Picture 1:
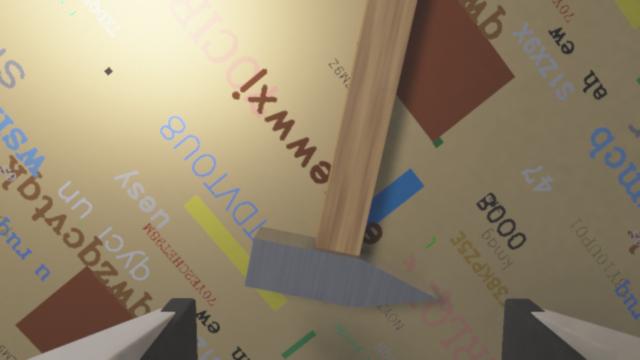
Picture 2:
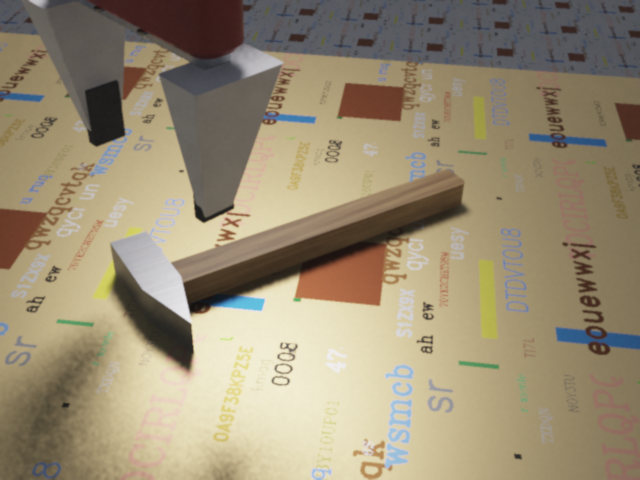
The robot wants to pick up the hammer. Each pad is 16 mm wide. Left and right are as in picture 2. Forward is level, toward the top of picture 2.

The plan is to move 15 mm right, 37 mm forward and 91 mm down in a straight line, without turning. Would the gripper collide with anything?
Yes.
